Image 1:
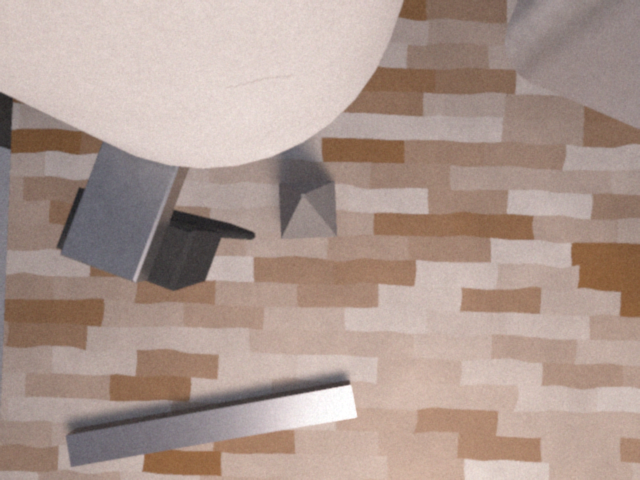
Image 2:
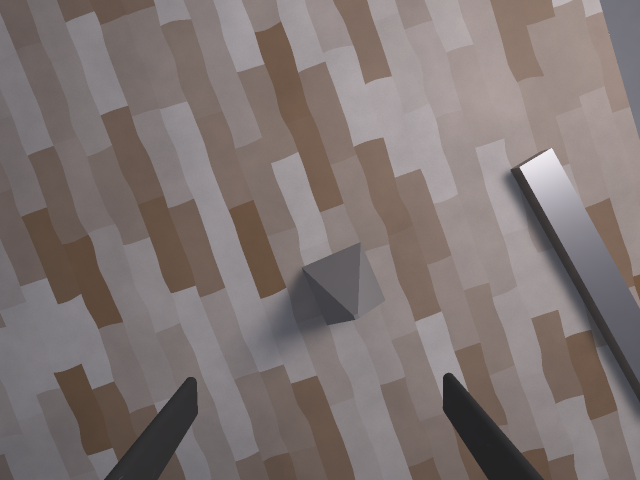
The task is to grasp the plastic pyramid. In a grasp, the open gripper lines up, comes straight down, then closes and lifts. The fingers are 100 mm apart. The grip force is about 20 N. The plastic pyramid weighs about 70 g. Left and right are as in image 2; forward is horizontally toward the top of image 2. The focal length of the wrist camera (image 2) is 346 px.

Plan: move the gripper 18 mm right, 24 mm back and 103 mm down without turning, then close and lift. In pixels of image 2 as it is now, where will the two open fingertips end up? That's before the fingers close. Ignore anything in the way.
[273, 355] and [414, 352]

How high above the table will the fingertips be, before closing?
25 mm

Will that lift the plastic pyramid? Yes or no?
No

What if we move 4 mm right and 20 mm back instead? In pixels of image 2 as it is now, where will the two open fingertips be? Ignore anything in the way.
[208, 443] and [451, 439]

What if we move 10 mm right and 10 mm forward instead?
[220, 373] and [466, 369]

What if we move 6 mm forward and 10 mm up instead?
[187, 394] and [452, 390]

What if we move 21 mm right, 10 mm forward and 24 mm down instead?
[258, 351] and [468, 348]

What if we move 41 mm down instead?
[224, 356] and [414, 353]

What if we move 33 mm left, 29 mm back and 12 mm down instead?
[135, 446] and [359, 442]
